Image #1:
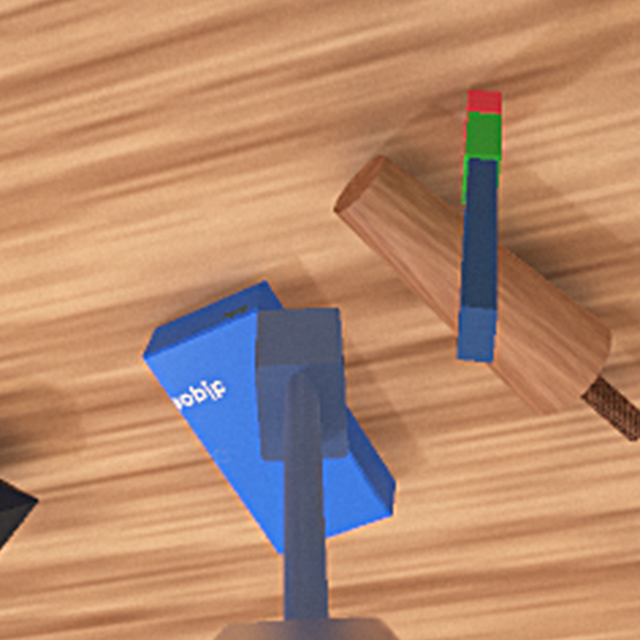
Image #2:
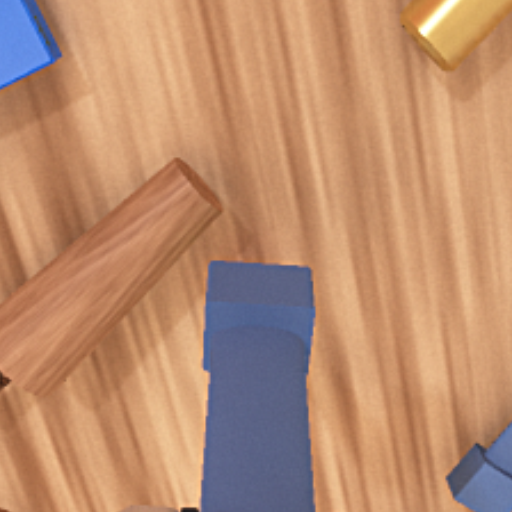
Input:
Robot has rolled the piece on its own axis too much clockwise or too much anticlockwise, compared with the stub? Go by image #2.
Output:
anticlockwise

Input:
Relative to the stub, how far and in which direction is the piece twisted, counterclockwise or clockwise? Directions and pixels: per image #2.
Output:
It's twisted 4° counterclockwise.

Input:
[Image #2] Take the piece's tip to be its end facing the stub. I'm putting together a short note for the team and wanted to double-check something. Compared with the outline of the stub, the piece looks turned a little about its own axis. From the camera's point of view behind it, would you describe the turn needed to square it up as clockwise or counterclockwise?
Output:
Clockwise

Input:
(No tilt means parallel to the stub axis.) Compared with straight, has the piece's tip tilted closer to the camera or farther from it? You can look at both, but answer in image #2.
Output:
Closer to the camera.

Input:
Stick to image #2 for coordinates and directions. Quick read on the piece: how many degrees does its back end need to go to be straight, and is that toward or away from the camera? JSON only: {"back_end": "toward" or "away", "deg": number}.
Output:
{"back_end": "toward", "deg": 9}

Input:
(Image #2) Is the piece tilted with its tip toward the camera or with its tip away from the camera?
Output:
It's tilted 9° with its tip toward the camera.

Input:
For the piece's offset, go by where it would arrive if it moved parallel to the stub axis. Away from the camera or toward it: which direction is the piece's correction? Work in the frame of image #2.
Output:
Away from the camera.

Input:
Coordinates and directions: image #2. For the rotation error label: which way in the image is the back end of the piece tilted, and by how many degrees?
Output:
Left, 3°

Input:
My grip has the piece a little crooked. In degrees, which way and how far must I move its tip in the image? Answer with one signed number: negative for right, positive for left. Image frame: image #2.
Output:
3°

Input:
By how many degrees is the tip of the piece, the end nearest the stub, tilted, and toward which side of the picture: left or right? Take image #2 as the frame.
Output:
3° to the right

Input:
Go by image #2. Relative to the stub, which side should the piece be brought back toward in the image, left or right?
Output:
Left

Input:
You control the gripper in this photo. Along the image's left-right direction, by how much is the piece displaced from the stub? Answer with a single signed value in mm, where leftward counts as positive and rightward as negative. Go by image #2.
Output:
-2.7 mm

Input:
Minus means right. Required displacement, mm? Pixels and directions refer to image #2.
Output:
2.7 mm
